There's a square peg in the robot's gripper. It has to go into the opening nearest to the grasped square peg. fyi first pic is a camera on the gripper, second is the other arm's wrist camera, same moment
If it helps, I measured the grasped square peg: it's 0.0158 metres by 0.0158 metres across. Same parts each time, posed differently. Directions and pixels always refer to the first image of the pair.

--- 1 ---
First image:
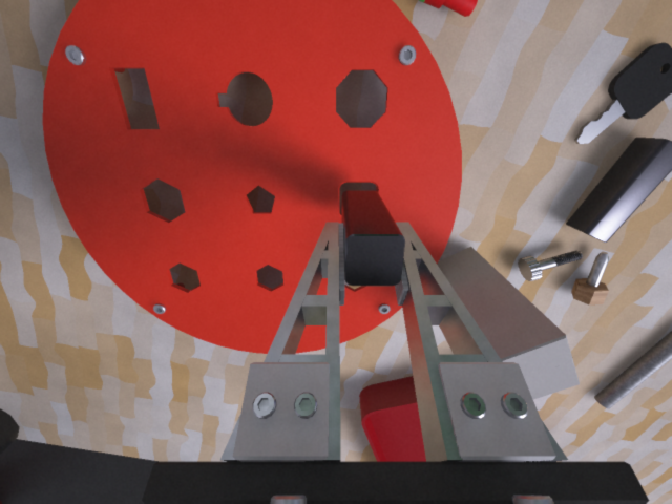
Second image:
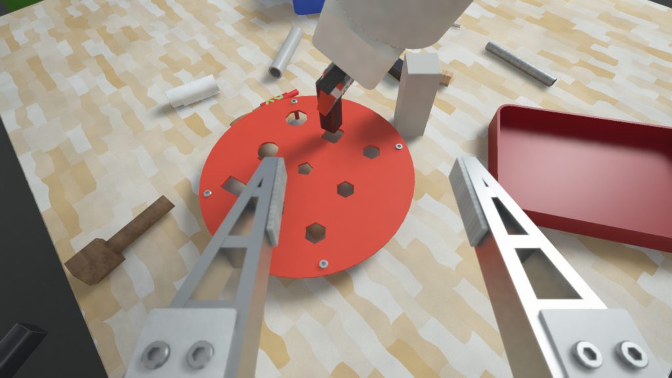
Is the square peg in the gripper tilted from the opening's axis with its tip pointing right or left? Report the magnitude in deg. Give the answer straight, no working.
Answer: 0 deg
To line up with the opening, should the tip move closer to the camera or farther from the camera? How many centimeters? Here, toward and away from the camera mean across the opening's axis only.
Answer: 0.00 cm
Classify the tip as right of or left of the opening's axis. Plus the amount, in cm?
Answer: 0.00 cm
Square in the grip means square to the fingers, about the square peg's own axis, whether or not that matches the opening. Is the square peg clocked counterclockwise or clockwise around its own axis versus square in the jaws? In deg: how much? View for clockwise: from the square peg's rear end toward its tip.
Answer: 0 deg
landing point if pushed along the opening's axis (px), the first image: (358, 201)

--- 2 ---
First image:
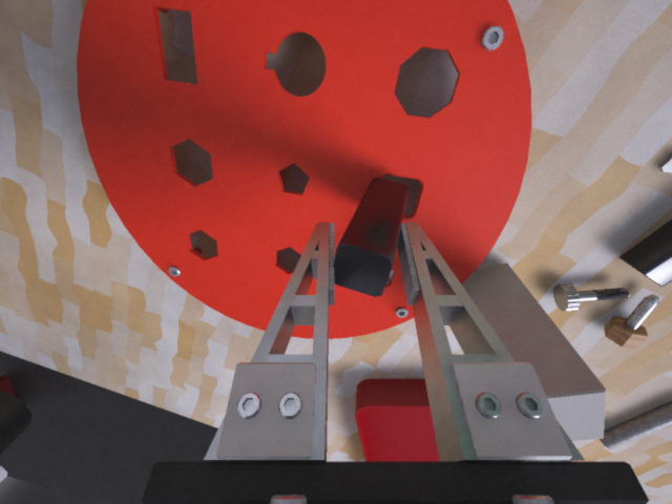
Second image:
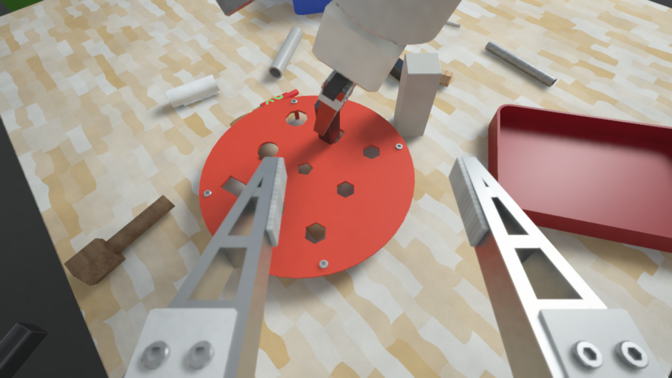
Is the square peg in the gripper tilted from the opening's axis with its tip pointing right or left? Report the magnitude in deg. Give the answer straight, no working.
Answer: right, 11 deg
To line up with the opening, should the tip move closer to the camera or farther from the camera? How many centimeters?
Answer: farther, 0.18 cm
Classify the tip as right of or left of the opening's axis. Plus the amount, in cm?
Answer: left, 0.48 cm
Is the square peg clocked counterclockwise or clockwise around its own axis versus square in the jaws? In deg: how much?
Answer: clockwise, 8 deg
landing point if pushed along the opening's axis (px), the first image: (386, 195)
